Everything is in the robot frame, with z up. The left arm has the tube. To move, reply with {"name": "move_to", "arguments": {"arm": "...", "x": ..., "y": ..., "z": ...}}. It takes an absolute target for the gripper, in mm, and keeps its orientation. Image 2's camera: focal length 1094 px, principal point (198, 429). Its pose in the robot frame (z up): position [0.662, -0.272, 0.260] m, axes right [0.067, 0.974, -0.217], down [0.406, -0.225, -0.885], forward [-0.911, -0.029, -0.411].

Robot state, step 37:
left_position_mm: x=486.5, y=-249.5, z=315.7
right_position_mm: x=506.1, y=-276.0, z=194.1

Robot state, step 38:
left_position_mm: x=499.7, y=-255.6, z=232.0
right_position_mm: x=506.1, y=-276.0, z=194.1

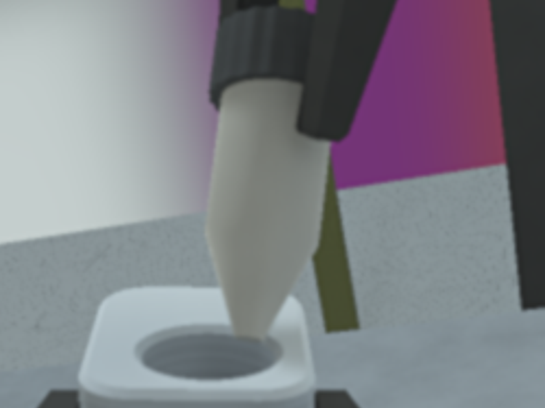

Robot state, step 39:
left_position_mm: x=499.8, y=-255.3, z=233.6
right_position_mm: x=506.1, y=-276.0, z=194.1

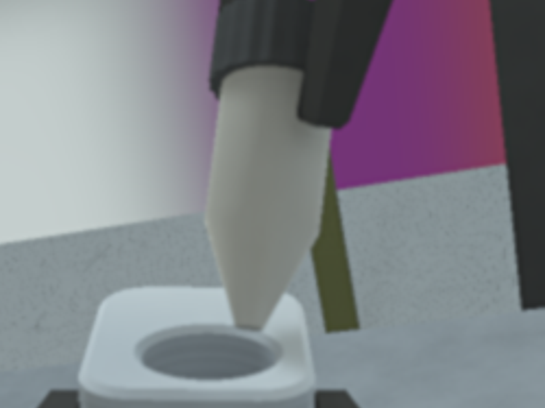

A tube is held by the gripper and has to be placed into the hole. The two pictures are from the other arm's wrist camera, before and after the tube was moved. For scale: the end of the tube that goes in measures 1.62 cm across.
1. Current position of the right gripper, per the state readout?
x=506.1, y=-276.0, z=194.1

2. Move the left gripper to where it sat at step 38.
{"name": "move_to", "arguments": {"arm": "left", "x": 499.7, "y": -255.6, "z": 232.0}}

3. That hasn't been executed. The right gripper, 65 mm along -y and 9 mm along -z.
{"name": "move_to", "arguments": {"arm": "right", "x": 506.1, "y": -341.0, "z": 185.1}}
